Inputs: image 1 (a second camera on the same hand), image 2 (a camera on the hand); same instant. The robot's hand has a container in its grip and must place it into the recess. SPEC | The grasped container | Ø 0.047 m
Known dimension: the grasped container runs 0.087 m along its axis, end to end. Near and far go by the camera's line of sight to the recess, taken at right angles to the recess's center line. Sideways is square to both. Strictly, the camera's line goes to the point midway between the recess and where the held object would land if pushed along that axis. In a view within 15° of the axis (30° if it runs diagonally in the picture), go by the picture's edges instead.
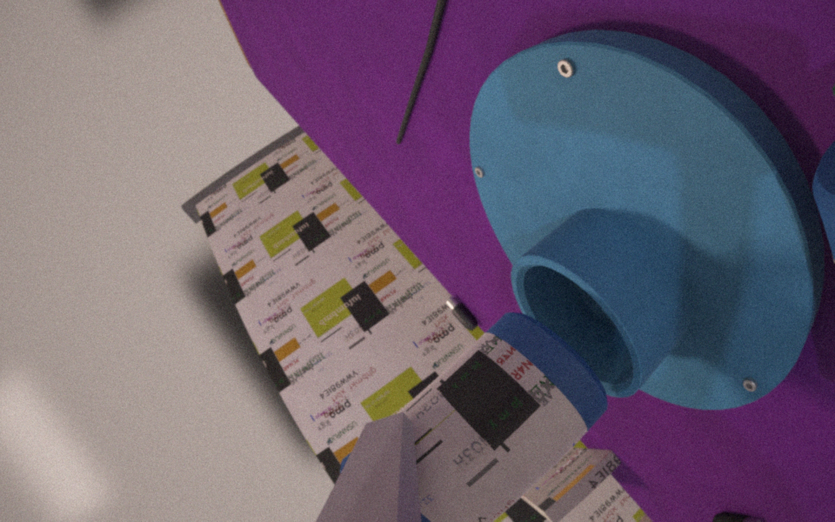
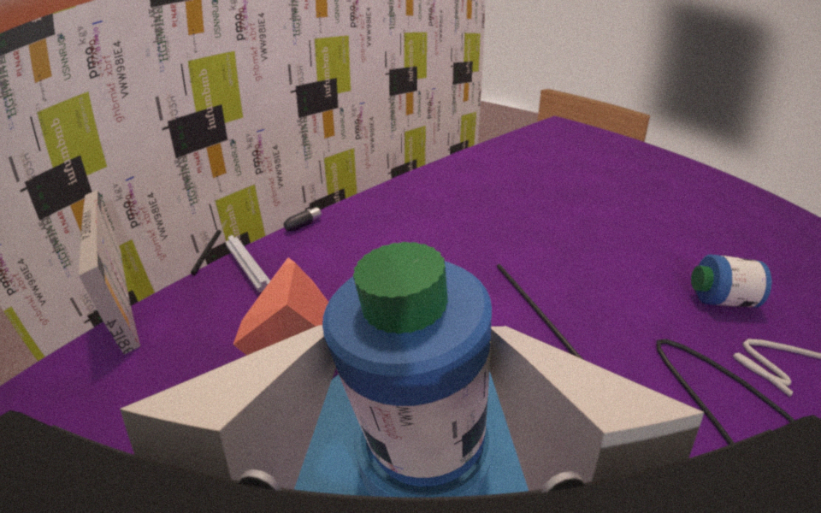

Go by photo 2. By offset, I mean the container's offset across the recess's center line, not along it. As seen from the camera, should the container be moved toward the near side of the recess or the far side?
far
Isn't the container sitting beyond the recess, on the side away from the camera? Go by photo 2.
No
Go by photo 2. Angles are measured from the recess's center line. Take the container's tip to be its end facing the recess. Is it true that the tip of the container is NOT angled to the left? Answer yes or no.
yes
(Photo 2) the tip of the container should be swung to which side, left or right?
left
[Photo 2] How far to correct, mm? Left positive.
1.0 mm
